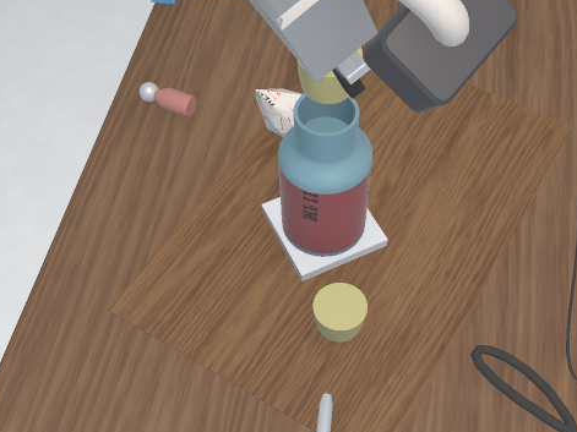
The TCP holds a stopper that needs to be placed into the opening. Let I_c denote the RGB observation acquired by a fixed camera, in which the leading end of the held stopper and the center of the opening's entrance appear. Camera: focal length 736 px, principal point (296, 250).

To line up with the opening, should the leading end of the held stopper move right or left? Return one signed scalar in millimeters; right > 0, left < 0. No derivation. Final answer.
-0.5
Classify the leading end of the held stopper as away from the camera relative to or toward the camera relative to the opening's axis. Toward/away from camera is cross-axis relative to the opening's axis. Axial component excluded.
toward
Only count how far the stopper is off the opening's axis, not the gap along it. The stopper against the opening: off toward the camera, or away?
toward the camera
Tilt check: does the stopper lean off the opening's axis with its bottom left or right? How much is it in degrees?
left, 0.7°
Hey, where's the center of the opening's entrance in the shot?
(326, 111)
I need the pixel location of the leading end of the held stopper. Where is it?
(328, 84)
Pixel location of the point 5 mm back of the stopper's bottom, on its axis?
(328, 77)
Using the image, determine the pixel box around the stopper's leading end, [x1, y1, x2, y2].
[302, 65, 353, 103]
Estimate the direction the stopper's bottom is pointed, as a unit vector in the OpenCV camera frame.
[0.00, 0.52, 0.85]
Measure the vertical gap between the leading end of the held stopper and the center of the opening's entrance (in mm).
24.5 mm
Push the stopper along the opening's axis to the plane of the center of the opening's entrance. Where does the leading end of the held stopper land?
(327, 115)
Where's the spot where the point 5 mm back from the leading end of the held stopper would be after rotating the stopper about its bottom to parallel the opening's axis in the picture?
(328, 77)
